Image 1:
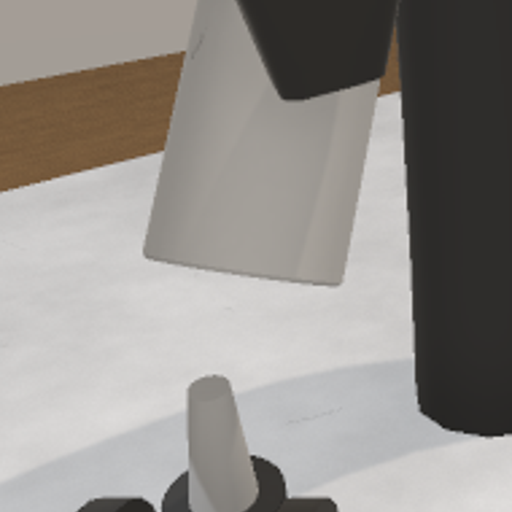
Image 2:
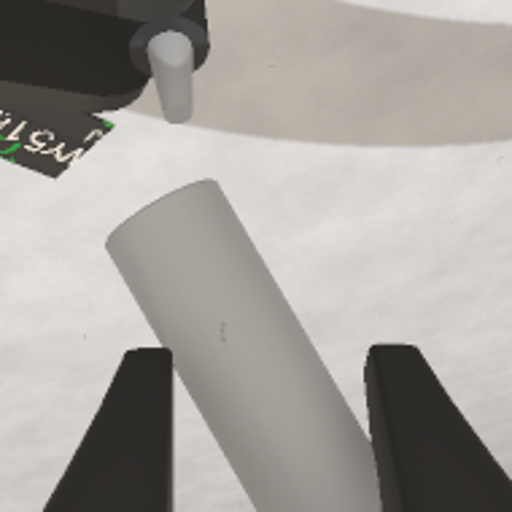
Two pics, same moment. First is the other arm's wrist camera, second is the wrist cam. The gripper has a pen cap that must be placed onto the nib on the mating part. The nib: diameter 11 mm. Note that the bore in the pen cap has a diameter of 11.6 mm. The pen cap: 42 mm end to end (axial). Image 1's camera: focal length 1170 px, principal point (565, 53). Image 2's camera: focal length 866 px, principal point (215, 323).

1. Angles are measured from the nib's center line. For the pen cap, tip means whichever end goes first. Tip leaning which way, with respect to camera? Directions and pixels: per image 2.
Toward the camera.
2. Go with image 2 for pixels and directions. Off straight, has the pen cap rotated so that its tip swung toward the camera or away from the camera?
Toward the camera
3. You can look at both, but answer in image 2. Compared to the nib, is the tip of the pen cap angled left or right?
Left.
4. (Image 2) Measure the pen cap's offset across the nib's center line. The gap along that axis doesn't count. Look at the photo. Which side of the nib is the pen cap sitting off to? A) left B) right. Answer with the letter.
A
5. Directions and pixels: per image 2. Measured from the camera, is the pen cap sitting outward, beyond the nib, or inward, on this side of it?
Outward
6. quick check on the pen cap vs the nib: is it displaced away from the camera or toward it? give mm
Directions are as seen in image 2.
away from the camera, 3.1 mm
